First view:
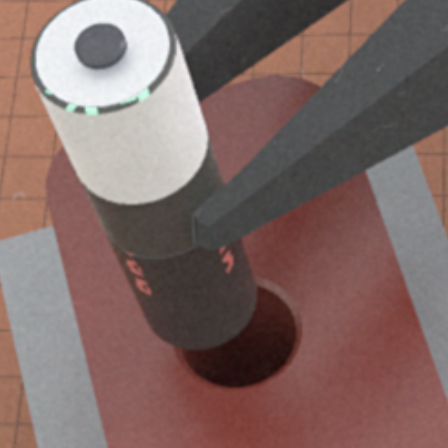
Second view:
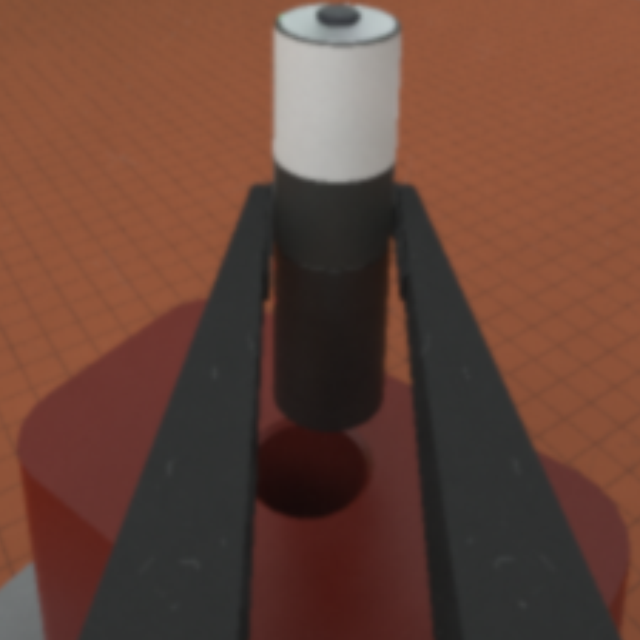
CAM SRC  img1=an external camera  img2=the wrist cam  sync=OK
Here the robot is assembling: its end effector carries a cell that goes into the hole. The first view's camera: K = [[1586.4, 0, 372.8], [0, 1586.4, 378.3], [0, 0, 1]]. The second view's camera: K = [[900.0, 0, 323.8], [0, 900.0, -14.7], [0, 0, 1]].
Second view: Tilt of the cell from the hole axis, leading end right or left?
Left

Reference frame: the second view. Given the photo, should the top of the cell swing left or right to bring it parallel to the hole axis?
Left

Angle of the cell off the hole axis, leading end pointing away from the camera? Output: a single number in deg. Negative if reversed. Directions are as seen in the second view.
-1

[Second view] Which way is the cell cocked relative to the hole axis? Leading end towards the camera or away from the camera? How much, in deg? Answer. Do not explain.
1° towards

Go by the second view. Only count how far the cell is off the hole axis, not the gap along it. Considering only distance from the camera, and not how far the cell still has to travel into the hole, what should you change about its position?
Move it closer to the camera
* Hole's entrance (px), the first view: (237, 332)
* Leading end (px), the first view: (200, 299)
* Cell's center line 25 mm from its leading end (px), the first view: (157, 191)
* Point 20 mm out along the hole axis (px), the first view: (215, 254)
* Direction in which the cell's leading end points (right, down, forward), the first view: [0.09, 0.43, 0.90]
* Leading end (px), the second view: (328, 392)
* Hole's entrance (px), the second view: (308, 463)
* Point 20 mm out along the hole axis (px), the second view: (305, 332)
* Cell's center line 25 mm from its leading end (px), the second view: (332, 219)
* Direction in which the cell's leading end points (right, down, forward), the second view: [-0.02, 0.96, 0.28]
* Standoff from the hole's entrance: 9.2 mm
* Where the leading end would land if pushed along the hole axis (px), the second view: (329, 450)
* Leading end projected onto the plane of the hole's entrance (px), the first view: (211, 333)
